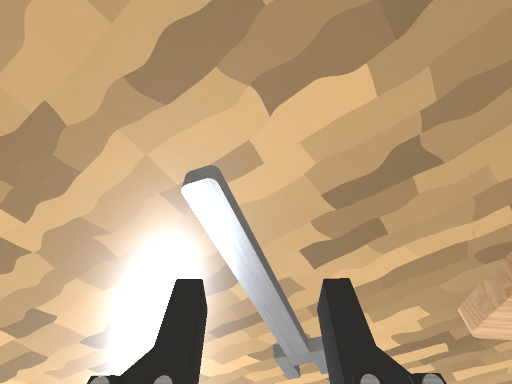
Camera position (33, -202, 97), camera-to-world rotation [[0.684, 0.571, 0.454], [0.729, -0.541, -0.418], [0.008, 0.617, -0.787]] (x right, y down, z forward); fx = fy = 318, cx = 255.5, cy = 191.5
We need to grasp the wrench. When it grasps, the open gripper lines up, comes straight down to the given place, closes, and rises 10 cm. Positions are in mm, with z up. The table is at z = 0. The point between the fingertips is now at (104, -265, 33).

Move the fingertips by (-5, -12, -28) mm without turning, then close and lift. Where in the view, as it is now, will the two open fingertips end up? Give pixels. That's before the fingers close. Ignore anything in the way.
(186, 243) and (279, 243)

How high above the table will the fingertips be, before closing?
5 mm

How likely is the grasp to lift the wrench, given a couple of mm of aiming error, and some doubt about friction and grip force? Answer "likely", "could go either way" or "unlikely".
likely
